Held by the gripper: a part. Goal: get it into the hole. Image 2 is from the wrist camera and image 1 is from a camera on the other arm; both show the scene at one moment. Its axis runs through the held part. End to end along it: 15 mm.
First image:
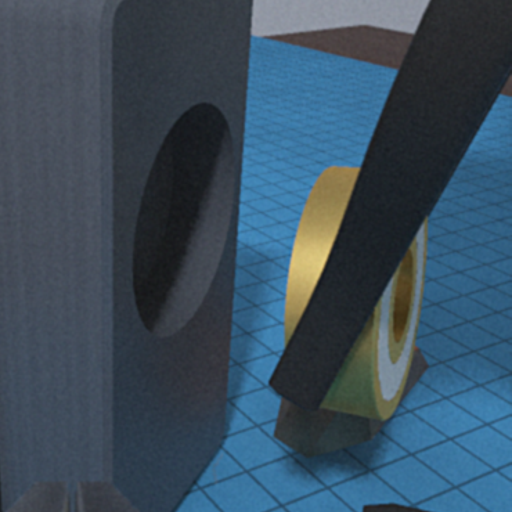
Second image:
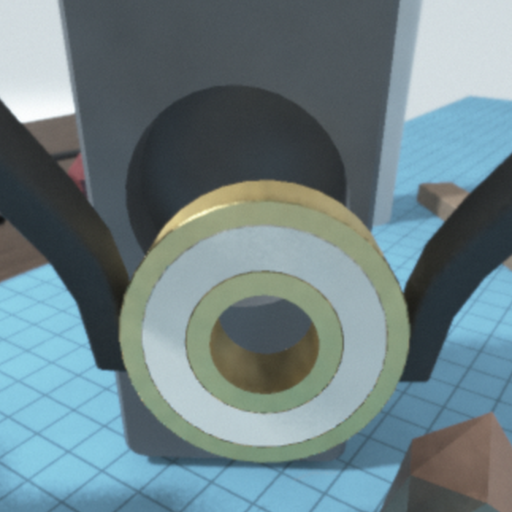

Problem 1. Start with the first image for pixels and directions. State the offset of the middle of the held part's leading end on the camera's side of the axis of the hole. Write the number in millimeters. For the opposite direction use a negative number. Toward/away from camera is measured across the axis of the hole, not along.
-10.7
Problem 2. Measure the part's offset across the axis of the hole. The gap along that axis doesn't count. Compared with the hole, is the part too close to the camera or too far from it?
Too far
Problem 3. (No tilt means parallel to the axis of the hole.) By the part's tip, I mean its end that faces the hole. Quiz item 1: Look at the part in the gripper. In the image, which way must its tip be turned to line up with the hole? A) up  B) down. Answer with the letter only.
A
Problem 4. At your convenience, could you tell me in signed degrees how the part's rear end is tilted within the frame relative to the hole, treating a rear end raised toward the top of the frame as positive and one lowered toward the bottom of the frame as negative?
+5.2°
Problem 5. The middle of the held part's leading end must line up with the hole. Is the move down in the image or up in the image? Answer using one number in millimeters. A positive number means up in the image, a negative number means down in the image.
6.6
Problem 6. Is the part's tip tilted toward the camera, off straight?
No.
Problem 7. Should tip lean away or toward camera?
toward
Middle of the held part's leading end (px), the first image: (322, 285)
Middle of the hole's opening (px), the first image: (189, 221)
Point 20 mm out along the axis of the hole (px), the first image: (287, 241)
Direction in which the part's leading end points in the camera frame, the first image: [-0.84, -0.11, 0.53]
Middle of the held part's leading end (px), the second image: (265, 310)
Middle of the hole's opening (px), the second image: (237, 207)
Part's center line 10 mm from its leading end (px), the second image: (264, 333)
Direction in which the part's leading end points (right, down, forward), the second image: [0.01, -0.46, 0.89]
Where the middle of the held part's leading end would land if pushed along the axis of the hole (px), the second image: (268, 255)
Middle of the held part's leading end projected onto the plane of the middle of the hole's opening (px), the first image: (200, 257)
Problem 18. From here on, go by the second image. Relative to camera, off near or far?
Far
